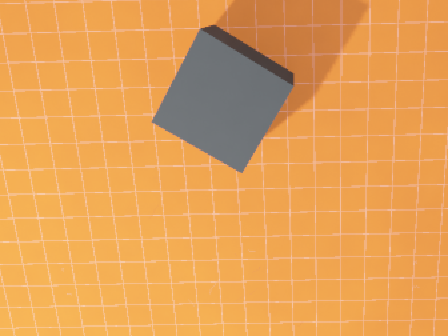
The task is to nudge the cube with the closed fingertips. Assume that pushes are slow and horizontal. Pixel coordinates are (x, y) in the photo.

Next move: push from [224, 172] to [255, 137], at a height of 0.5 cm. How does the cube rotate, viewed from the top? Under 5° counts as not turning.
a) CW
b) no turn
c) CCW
c
